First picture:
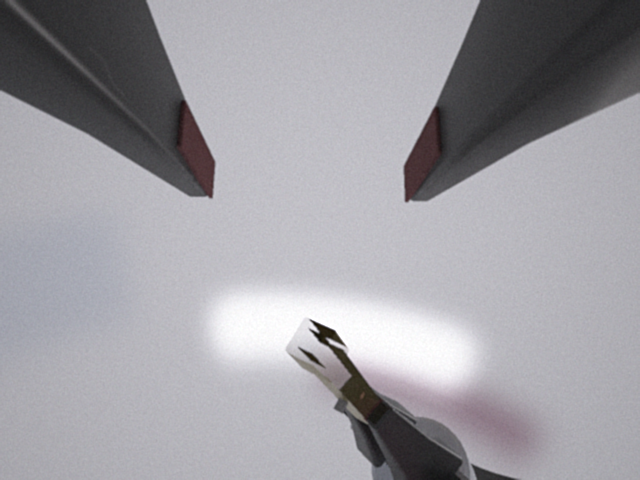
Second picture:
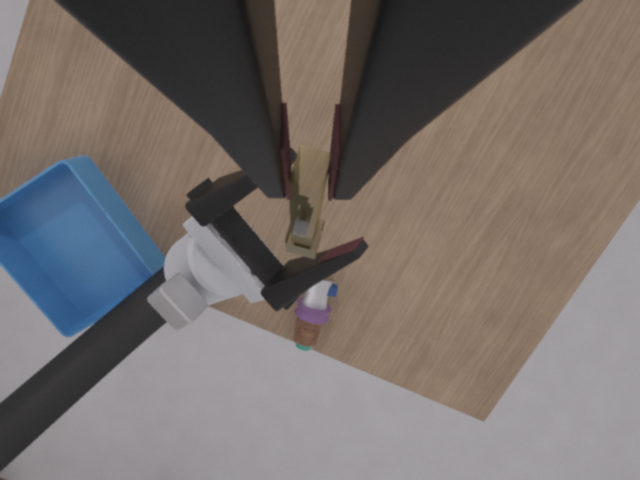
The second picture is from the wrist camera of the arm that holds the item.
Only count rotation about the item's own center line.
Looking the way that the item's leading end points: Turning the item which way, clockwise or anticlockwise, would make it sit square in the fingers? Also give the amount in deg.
Anticlockwise, 14 degrees
